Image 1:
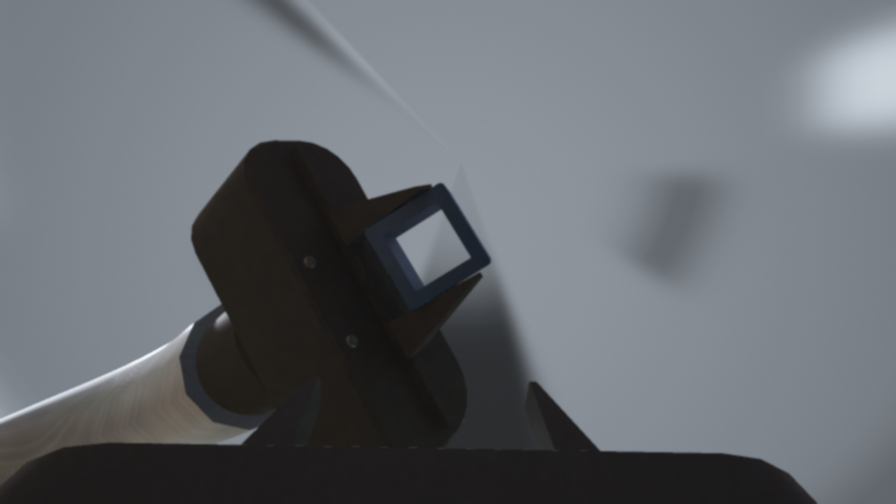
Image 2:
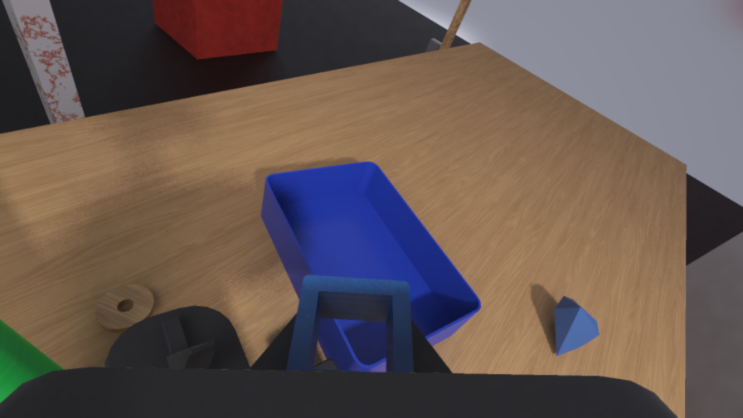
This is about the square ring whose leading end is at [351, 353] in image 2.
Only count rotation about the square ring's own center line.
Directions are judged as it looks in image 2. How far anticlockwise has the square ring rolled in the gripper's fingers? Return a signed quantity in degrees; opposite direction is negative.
-2
